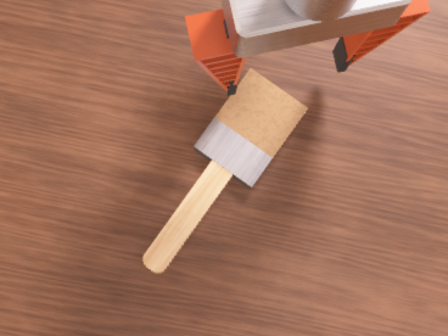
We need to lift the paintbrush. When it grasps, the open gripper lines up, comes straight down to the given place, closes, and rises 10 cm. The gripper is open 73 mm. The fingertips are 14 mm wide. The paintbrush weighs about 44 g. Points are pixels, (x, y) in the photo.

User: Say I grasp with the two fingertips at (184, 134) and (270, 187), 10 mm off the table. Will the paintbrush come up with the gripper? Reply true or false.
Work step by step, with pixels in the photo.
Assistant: Way in: clear.
The fingers overlap it by 3 mm from their tips.
Width at the pads: 51 mm
Once gripped, the pads press on it head-on.
Weight: about 44 g
Center of mass: (227, 161), 2 mm horizontally from the middle of where it's gripped
The pads can hold that.
Answer: true
